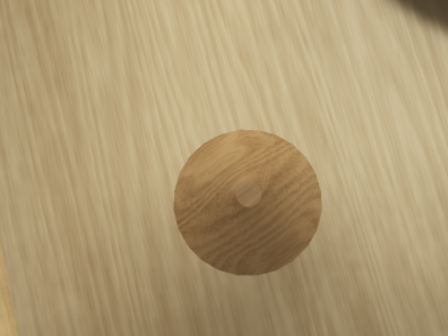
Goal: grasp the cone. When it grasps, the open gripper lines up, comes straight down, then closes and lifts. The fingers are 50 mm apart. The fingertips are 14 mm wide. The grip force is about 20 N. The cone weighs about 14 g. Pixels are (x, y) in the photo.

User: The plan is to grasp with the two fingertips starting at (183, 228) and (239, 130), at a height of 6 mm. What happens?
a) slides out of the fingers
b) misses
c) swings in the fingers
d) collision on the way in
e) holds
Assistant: a
